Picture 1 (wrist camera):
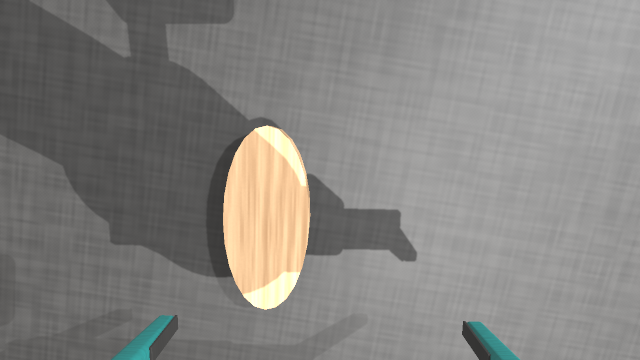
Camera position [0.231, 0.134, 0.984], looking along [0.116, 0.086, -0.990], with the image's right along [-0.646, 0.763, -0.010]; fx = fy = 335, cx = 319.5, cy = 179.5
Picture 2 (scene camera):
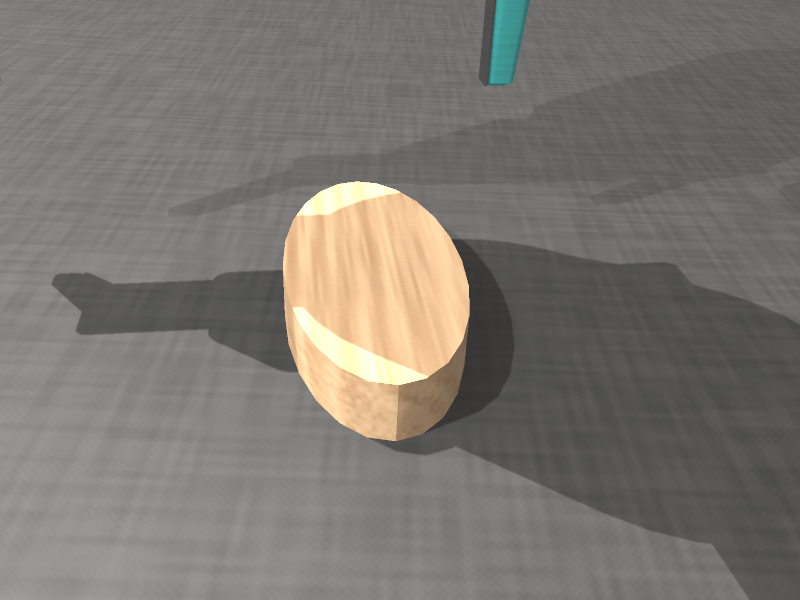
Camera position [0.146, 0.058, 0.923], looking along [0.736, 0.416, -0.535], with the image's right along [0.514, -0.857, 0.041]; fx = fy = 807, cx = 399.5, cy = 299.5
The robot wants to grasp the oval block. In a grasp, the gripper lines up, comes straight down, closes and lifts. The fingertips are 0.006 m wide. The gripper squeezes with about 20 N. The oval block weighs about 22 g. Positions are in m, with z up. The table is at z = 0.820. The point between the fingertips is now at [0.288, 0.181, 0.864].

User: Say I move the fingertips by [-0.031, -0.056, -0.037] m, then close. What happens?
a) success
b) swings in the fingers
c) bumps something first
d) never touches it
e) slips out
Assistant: a

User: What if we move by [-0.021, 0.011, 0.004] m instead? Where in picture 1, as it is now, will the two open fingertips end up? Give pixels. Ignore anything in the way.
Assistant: [231, 306] and [528, 312]

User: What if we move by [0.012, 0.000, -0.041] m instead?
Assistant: [198, 293] and [413, 297]

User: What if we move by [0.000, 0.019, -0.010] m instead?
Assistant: [224, 335] and [485, 340]
